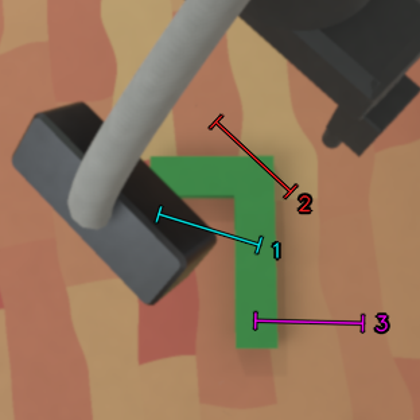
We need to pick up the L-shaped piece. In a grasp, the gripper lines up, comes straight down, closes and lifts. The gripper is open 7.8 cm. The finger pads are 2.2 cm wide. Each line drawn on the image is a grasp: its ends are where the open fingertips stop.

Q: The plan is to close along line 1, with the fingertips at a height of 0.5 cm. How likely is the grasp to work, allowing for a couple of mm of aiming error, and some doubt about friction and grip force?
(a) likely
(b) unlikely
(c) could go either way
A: b
